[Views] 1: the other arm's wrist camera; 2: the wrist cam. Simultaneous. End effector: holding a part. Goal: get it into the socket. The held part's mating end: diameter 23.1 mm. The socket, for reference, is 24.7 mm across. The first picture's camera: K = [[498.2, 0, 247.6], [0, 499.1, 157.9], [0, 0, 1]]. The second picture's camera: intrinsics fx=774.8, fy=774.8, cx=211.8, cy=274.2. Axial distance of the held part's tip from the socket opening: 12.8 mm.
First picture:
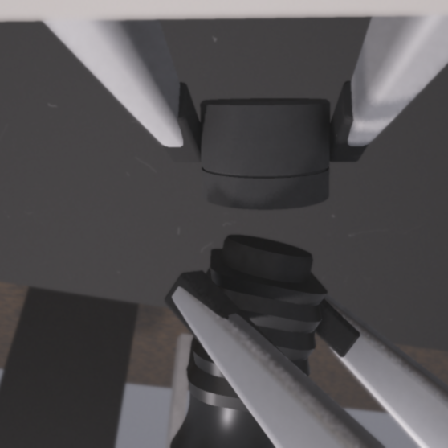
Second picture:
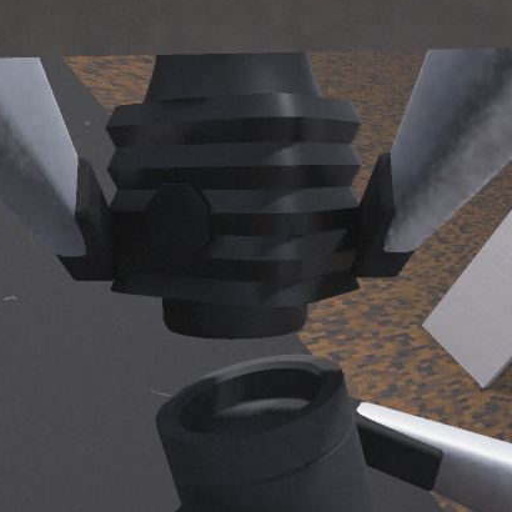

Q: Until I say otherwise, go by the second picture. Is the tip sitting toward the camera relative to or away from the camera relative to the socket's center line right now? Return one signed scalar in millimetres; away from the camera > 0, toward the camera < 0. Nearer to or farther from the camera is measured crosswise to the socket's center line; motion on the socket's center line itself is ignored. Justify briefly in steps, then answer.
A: The second picture: tip at (235, 324), socket at (248, 394)
The first picture: tip at (269, 245), socket at (265, 194)
Let g be the gap along the axis, d the offset away from the second picture's camera, and s the offset to the right in the second picture
s ≈ 1.0 mm
In the second picture it looks 11.1 mm out along the axis: 0.93 g + 0.37 d = 11.1
In the first picture it looks 1.0 mm across the axis (right is positive): -0.84 d - 0.55 s = 1.0
Solving: g = 12.7 mm, d = -1.8 mm
Final answer: -1.8
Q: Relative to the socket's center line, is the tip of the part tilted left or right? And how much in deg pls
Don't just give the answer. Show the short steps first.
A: Tip at (235, 324)
30 mm back along its center line: (233, 135)
If it were straight, that would be at (183, 142)
The difference has a component of 50.0 px right
At about 6.5 px/mm, that's 50.0 / 6.5 = 7.7 mm
Its tail end leans asin(7.7 / 30) = 15° that way, so its tip points left
Final answer: Left, 15°
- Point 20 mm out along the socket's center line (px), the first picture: (265, 269)
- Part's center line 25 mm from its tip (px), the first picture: (248, 341)
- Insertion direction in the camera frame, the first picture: [-0.01, -0.99, -0.14]
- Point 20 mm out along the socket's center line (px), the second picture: (216, 281)
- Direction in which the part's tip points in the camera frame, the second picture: [0.02, 0.99, 0.13]
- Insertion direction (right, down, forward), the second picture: [0.27, 0.94, 0.22]
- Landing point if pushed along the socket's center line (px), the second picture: (255, 396)
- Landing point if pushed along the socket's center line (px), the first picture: (269, 196)
